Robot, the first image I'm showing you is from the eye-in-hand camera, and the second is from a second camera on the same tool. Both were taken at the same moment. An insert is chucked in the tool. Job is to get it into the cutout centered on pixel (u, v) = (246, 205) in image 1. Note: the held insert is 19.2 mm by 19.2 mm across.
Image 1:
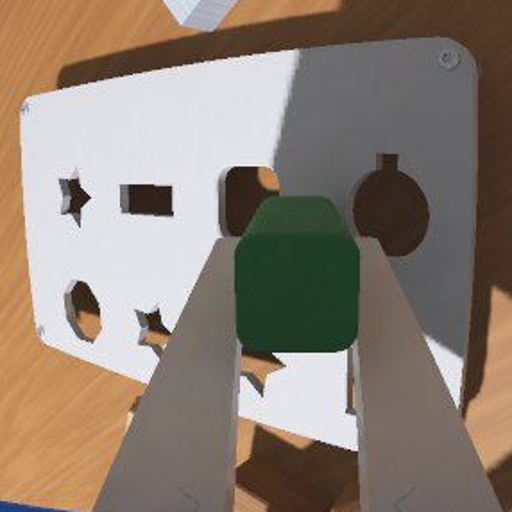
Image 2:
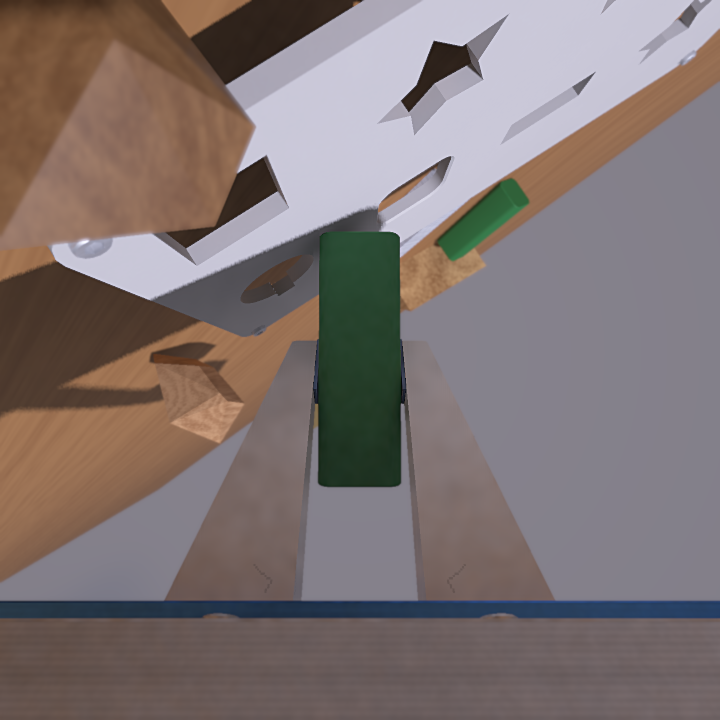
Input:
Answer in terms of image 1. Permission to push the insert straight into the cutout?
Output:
No. Tilt the insert's back end 7 deg toward the top of the picture and 32 deg further from the camera, pivoting on its tip. Shift the insert 10.0 mm toward the top of the picture and 18.6 mm further from the camera. Then guide it straight in.
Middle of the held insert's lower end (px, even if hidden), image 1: [297, 233]
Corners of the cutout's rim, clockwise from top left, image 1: [216, 166], [277, 166], [278, 247], [217, 240]
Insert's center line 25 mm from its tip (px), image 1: [297, 252]
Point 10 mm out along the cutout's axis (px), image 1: [223, 208]
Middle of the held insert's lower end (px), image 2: [359, 243]
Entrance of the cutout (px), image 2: [413, 193]
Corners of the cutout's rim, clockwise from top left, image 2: [380, 199], [456, 151], [441, 189], [377, 229]
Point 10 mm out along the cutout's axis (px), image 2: [434, 224]
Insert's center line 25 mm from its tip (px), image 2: [359, 342]
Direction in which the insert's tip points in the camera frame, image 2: [0.00, -1.00, 0.08]
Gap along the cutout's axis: 5.1 mm
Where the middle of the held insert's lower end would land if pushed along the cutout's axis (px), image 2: [348, 226]
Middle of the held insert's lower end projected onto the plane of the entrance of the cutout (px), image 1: [307, 230]
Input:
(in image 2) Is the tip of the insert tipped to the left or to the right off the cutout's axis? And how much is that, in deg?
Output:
Right, 32 deg
